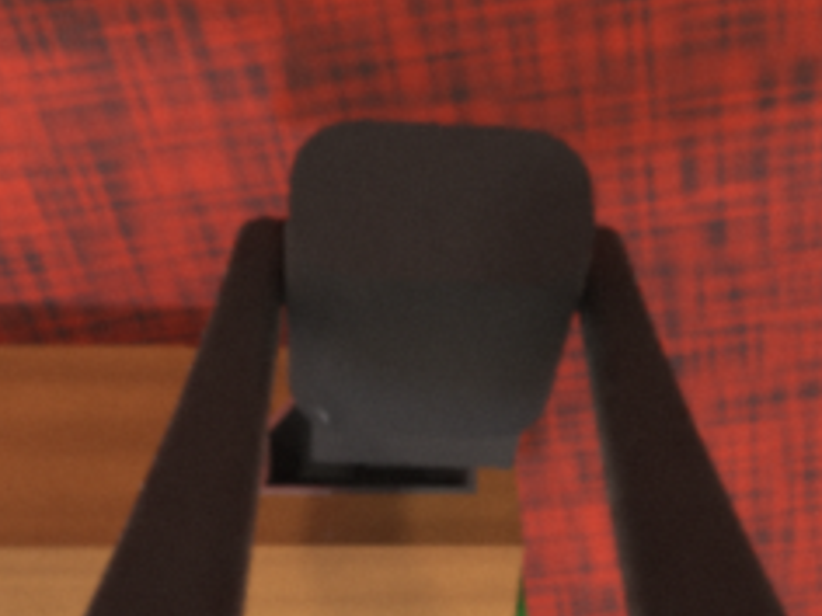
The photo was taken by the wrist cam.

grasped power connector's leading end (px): [412, 414]
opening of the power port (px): [367, 440]
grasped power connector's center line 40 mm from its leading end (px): [441, 208]
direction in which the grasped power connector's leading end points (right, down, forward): [-0.08, 0.58, 0.81]
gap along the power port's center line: 4 mm
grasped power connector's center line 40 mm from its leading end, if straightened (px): [431, 118]
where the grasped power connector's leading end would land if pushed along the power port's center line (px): [411, 440]

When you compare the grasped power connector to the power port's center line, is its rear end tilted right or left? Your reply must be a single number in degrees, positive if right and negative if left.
+2

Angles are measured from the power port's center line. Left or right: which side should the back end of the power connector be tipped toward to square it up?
Left

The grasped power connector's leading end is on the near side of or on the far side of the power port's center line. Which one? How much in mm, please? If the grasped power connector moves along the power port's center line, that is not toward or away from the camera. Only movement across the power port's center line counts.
0 mm

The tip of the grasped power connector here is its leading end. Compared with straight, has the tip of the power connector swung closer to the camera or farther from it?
farther
